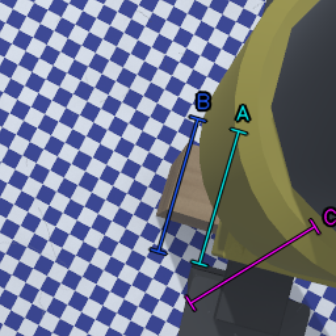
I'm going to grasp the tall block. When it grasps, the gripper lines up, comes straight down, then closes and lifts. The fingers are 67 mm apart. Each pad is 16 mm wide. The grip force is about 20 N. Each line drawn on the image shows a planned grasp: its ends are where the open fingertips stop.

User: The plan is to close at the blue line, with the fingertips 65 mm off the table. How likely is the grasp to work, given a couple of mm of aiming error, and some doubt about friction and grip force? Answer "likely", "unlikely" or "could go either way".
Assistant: likely
